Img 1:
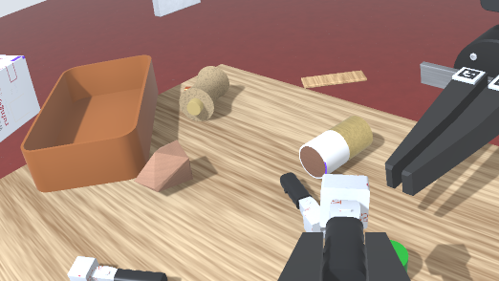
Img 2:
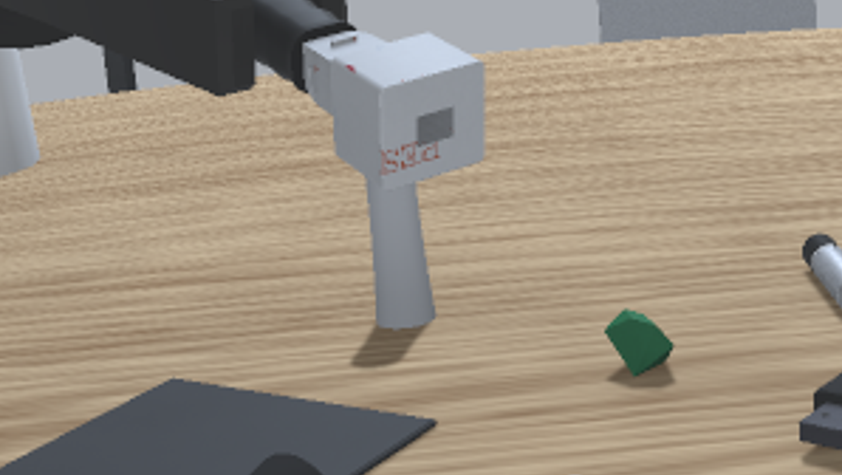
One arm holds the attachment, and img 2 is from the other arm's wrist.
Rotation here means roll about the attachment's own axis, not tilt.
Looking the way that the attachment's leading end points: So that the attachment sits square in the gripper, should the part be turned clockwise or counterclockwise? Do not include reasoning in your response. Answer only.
counterclockwise
